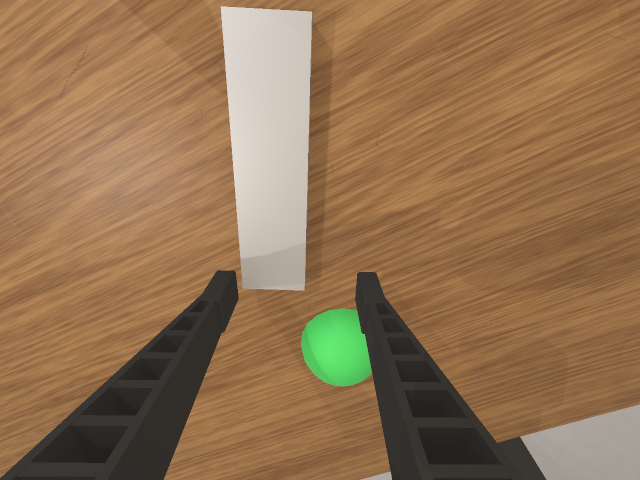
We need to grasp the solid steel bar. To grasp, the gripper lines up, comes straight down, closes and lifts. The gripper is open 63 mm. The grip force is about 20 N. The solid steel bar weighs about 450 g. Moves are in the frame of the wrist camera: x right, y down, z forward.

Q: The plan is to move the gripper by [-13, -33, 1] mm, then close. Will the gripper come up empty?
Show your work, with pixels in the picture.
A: Open fingertips: [214, 223] and [332, 225]
Their height above the table: 7 mm
Way in: clear.
The fingers overlap it by 5 mm from their tips.
Width at the pads: 35 mm
Once gripped, the pads press on it head-on.
Weight: about 450 g
Center of mass: [272, 173], 27 mm horizontally from the middle of where it's gripped
The pads can hold that.
Answer: No.
